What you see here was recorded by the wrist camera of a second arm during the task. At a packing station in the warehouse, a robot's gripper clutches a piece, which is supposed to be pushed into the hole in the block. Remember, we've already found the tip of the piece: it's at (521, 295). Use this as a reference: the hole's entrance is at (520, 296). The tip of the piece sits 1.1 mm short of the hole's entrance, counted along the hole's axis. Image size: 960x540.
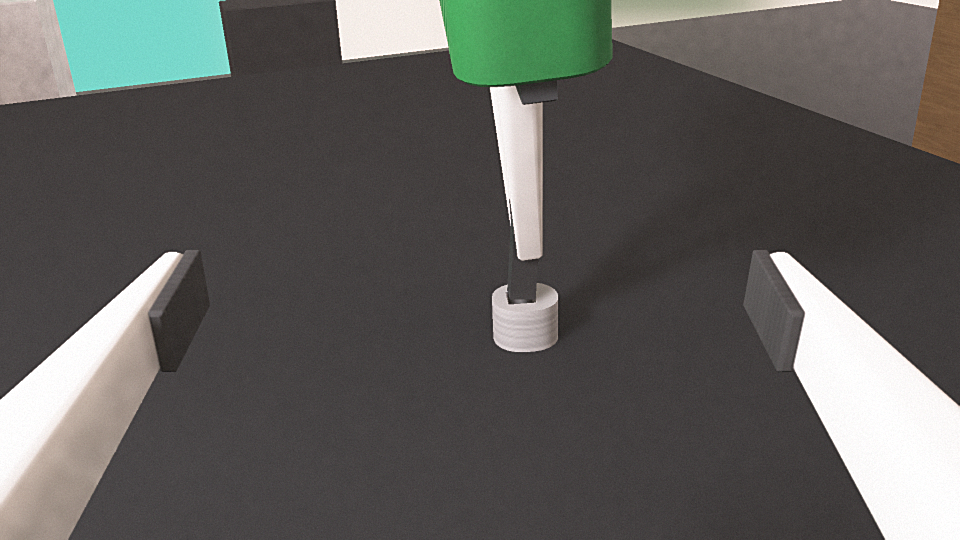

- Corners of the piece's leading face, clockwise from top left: (507, 290), (532, 290), (535, 299), (510, 299)
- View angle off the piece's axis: 70.0°
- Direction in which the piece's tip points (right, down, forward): [-0.04, 0.95, 0.32]
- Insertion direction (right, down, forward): [0.04, 0.90, 0.44]
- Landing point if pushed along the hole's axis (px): (521, 297)

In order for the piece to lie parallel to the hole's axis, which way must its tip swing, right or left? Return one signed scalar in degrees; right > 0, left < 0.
4.5

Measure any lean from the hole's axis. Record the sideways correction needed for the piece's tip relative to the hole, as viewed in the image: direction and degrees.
Right, 4.5°

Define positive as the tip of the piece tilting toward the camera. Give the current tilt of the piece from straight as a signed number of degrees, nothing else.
7.8

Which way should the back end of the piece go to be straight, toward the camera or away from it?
Toward the camera, by 7.8°.

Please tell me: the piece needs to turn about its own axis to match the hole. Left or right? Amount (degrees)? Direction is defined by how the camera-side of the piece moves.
0.0°
